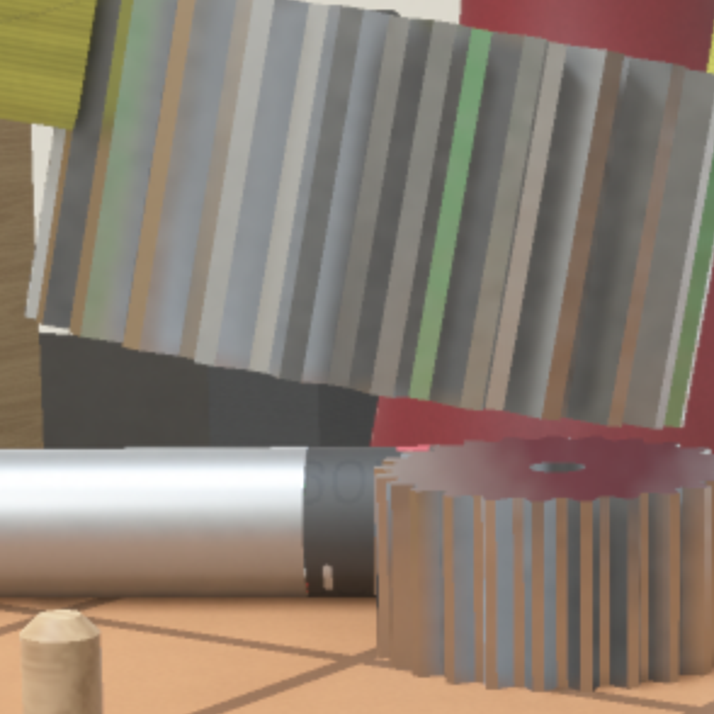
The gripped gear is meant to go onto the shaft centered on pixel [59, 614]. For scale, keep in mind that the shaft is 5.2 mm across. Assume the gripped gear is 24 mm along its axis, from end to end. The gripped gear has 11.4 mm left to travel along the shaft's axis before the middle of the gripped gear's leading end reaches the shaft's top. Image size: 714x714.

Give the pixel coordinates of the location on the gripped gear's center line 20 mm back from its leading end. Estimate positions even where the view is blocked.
[401, 86]

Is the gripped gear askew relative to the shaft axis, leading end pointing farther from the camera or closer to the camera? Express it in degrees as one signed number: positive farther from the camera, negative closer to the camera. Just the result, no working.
-4.4

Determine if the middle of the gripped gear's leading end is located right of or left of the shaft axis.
right

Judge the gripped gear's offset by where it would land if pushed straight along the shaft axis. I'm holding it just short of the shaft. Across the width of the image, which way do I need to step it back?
To the left.

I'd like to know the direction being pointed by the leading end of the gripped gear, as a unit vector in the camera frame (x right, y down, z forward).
[-0.16, 0.98, 0.13]

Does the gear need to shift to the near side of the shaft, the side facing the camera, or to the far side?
near

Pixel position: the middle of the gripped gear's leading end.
[353, 367]

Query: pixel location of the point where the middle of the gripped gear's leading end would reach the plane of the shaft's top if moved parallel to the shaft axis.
[356, 525]

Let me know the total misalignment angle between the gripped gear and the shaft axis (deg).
11.7 degrees
